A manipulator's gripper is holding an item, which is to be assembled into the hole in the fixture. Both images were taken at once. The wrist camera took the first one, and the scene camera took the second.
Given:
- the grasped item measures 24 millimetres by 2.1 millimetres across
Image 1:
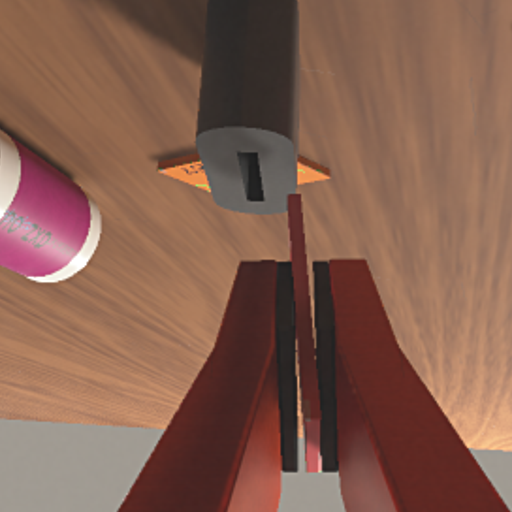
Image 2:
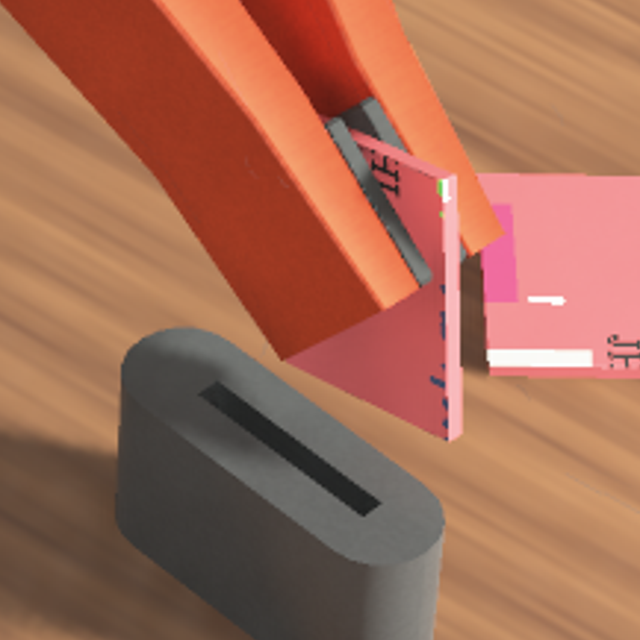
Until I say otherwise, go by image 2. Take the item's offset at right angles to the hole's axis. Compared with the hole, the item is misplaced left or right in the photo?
Right

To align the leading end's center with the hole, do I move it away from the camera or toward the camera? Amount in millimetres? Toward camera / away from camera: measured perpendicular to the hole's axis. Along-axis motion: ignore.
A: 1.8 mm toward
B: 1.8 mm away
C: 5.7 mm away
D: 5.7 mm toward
A

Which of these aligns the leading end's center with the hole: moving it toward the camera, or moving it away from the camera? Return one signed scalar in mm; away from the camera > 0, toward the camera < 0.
-1.8

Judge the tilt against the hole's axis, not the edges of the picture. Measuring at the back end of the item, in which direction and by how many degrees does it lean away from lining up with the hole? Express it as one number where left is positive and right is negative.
+6°

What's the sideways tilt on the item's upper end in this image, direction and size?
Left, 6°

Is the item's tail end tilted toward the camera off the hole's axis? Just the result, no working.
No

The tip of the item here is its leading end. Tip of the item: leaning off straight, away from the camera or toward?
Toward
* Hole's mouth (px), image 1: (251, 178)
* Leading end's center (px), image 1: (295, 231)
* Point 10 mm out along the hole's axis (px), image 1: (248, 242)
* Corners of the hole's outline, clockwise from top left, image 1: (236, 151), (257, 152), (264, 201), (246, 200)
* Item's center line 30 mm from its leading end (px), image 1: (311, 433)
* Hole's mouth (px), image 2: (289, 448)
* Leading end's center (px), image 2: (372, 399)
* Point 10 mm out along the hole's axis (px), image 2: (294, 383)
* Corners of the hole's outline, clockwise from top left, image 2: (197, 394), (217, 380), (382, 503), (362, 517)
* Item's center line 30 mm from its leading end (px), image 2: (365, 156)
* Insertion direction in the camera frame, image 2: [-0.03, 0.70, 0.71]
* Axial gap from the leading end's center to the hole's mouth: 6.7 mm
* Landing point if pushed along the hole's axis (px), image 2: (369, 442)
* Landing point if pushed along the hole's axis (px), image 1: (296, 190)
